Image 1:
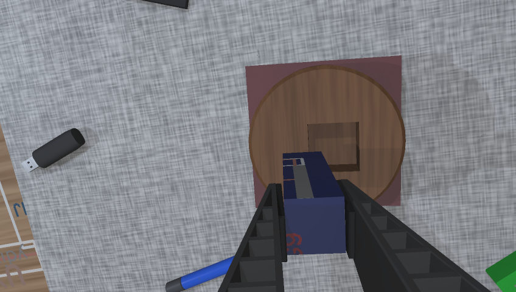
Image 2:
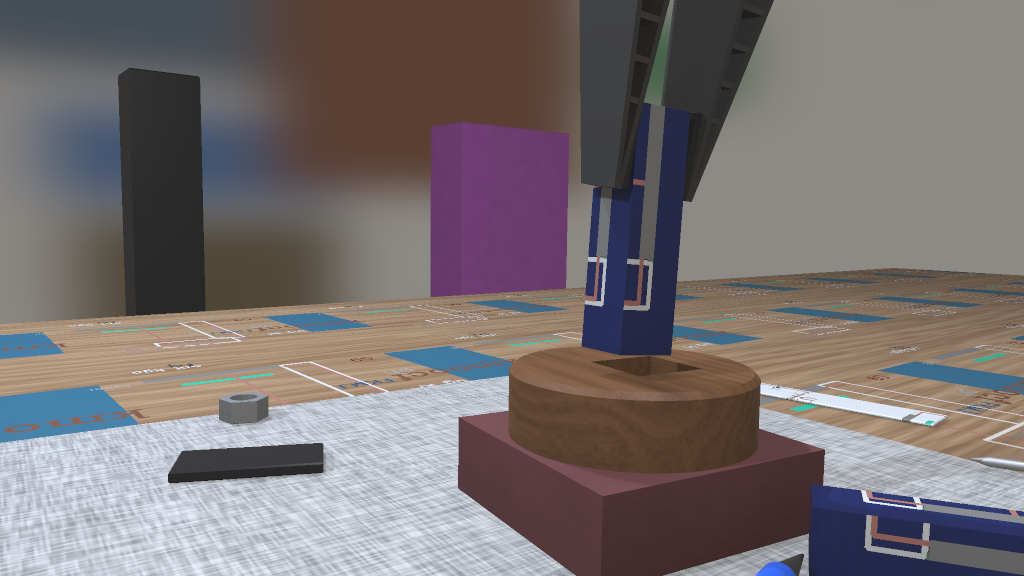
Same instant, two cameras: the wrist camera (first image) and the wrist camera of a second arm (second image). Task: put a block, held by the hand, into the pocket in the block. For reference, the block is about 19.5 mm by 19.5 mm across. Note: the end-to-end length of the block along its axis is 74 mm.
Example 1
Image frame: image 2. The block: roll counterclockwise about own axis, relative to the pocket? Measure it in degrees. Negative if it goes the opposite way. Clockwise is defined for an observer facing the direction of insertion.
0

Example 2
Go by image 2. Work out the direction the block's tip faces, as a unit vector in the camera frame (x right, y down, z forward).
[-0.07, 1.00, 0.03]

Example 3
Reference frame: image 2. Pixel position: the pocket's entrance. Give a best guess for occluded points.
[645, 365]

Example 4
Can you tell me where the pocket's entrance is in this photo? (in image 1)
[333, 147]

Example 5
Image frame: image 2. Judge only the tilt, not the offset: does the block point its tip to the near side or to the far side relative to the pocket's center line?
Near side

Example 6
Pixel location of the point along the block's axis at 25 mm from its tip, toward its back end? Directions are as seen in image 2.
[631, 270]

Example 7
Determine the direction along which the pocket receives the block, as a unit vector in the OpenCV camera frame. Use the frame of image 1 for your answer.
[0.13, -0.21, 0.97]

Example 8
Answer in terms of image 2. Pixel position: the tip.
[625, 350]

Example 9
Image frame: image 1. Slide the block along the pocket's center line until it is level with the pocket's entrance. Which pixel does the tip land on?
[302, 167]

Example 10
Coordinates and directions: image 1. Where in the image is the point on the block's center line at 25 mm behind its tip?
[305, 184]

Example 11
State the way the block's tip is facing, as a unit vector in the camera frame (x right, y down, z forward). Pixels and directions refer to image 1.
[0.06, -0.18, 0.98]

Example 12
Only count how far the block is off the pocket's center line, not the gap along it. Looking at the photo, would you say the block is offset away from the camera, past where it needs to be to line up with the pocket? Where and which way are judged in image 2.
No

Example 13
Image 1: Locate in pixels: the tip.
[302, 170]

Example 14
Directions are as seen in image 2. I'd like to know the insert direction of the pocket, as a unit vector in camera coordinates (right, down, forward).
[-0.01, 1.00, 0.09]

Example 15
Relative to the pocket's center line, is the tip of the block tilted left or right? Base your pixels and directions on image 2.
Left

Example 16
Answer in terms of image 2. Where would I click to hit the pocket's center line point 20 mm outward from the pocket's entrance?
[647, 305]

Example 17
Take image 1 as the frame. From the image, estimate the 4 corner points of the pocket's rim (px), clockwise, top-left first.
[307, 124], [359, 121], [359, 171], [309, 172]

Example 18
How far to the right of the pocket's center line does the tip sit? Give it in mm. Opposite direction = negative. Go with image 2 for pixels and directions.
-6.4

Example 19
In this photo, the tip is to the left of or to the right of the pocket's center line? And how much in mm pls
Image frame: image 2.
6.4 mm left

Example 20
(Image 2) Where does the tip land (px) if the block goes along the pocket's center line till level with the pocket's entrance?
[624, 375]

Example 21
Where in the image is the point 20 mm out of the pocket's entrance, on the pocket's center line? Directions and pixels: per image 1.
[336, 156]
